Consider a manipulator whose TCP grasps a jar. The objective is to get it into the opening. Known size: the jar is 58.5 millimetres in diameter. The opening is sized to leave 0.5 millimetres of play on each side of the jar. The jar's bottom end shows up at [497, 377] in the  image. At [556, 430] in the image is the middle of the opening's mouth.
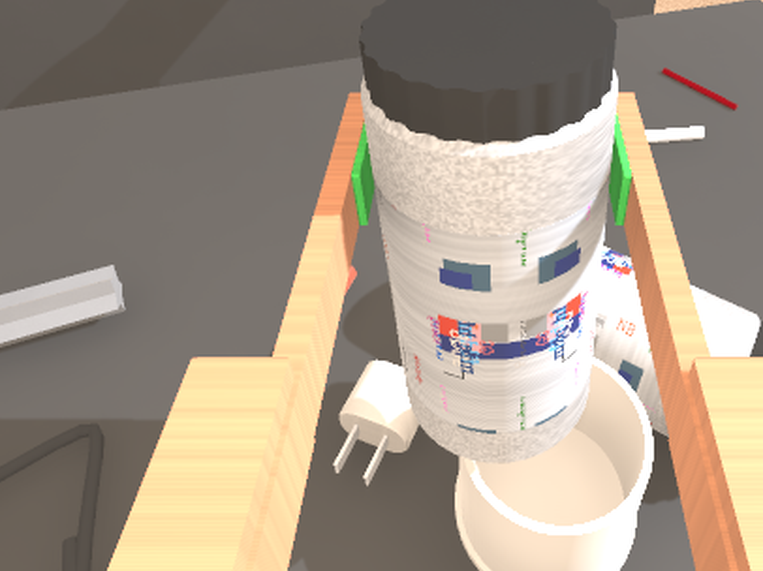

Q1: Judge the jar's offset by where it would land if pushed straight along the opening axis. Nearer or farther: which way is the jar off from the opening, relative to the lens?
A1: Farther
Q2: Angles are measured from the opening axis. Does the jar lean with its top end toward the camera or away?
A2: away
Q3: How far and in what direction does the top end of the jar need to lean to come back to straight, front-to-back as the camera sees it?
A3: 2° toward the camera
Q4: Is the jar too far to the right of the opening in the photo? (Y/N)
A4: N
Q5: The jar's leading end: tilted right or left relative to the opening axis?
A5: right
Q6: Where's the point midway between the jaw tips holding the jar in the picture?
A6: [491, 114]
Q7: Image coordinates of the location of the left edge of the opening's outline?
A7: [469, 417]
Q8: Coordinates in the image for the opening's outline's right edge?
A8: [645, 443]
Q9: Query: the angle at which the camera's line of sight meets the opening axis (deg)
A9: 29
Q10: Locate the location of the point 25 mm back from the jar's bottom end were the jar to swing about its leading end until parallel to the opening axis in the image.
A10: [500, 330]
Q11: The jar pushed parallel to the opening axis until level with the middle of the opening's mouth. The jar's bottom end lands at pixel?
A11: [495, 414]
